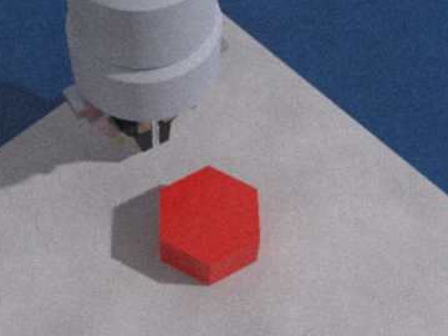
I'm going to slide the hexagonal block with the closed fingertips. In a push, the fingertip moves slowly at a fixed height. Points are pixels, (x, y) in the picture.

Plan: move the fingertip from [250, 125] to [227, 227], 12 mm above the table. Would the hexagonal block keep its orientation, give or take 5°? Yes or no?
No

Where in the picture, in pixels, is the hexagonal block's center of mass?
[208, 225]

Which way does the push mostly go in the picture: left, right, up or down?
down
